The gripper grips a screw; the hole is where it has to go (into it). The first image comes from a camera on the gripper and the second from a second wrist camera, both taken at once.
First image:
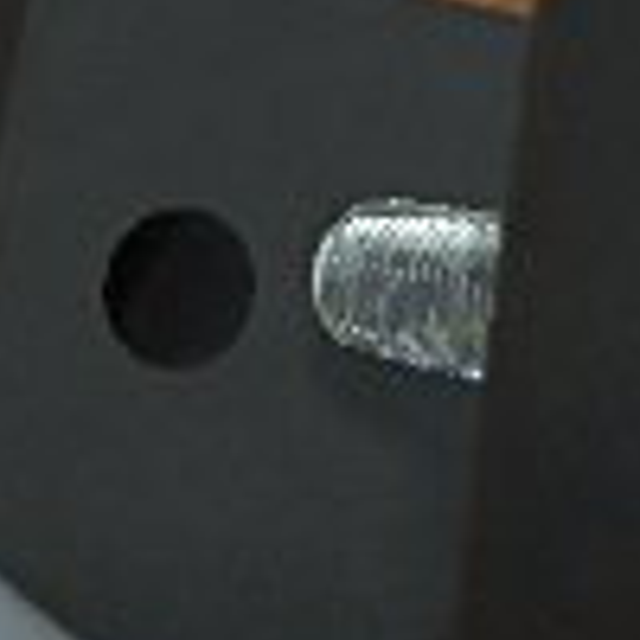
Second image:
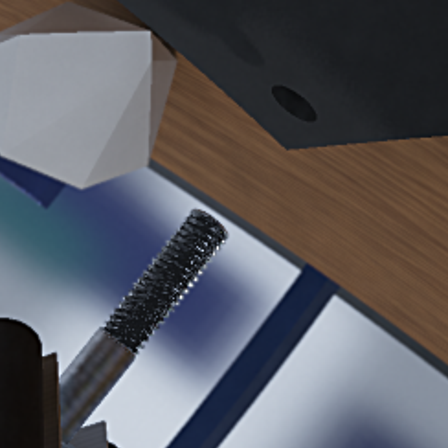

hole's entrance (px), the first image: (180, 288)
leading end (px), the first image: (377, 275)
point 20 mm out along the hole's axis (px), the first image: (339, 282)
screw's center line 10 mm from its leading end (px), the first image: (477, 293)
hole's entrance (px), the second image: (294, 103)
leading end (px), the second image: (210, 223)
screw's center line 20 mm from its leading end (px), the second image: (137, 318)
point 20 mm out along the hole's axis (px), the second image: (228, 192)
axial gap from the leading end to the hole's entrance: 25.8 mm
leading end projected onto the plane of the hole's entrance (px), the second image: (297, 107)
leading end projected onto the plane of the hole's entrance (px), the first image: (167, 284)

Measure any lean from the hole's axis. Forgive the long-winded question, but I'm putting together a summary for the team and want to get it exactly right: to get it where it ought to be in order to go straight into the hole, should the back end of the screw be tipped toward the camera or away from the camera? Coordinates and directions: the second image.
Away

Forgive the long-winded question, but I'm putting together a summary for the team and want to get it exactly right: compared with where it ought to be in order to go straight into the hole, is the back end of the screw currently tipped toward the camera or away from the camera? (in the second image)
Toward

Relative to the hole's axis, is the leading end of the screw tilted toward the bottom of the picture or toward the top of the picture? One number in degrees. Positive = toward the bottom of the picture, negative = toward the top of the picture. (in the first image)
-6

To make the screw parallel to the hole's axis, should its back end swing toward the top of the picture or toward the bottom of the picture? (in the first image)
up
